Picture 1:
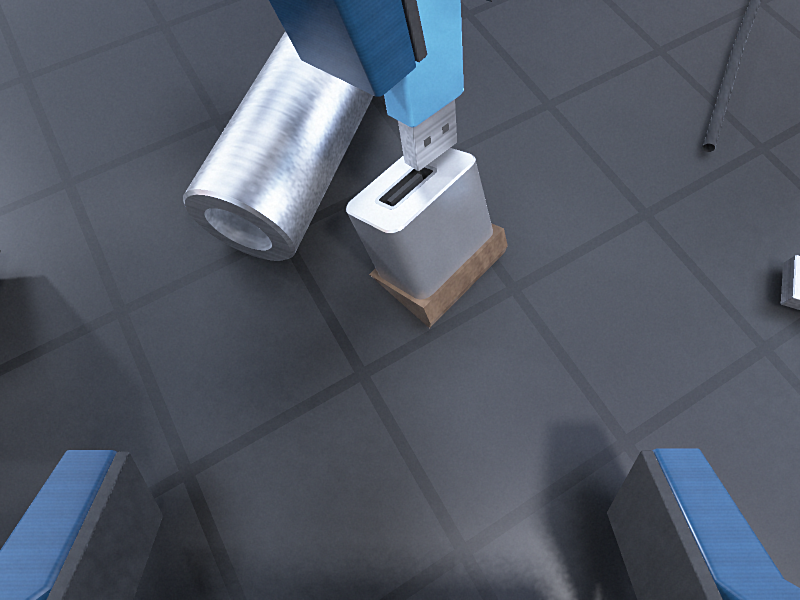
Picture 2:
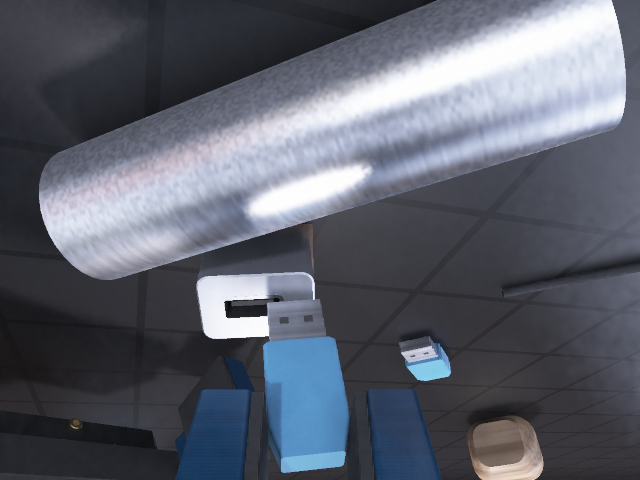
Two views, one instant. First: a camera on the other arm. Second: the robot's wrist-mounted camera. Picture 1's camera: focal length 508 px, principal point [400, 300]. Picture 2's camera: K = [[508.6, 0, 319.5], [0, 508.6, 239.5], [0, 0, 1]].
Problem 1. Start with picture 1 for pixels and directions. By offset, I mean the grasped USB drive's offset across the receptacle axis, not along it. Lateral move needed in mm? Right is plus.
-7.3 mm
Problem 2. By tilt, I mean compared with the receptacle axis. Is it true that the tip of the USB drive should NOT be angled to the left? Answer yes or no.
yes
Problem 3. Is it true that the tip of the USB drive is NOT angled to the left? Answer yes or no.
no
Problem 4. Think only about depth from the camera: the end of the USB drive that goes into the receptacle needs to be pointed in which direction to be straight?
Toward the camera
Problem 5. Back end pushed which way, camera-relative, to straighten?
Away from the camera.
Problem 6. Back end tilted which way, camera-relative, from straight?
Toward the camera.
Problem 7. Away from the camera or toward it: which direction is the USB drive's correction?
Toward the camera.
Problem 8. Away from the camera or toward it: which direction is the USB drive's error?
Away from the camera.
